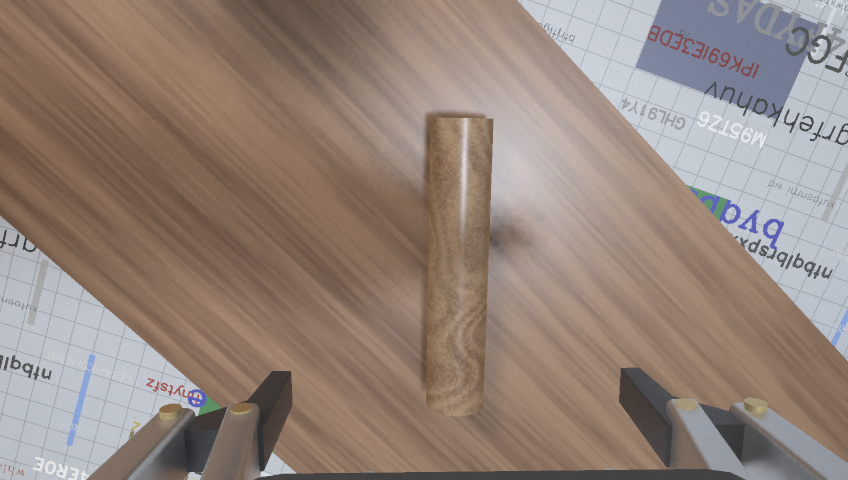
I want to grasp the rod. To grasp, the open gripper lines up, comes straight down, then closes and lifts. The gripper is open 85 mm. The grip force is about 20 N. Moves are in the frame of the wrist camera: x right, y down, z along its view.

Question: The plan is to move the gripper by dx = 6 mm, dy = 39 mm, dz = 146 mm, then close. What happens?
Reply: It's held firmly, and lifts cleanly.

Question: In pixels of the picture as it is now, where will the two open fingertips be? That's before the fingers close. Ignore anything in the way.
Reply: (366, 398) and (539, 396)

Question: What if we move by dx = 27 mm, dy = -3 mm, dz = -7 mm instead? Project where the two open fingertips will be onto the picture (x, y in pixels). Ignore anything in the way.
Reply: (394, 382) and (736, 378)

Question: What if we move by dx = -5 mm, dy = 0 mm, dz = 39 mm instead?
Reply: (301, 359) and (566, 357)

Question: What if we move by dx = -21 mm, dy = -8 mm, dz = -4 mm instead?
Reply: (206, 358) and (543, 355)

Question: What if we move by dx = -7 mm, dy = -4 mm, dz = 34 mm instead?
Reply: (293, 351) and (565, 349)

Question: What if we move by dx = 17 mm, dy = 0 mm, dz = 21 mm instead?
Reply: (366, 371) and (656, 368)

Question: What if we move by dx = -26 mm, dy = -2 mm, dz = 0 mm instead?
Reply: (190, 380) and (518, 377)

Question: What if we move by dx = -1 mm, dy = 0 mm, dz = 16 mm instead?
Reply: (300, 374) and (598, 372)
